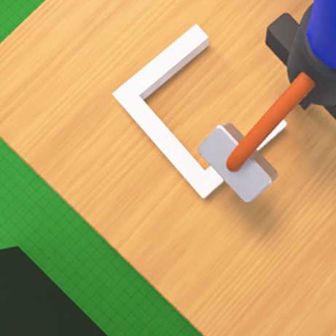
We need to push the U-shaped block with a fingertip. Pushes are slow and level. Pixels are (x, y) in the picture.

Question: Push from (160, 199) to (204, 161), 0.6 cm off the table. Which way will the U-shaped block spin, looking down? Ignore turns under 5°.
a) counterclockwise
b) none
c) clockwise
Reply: a
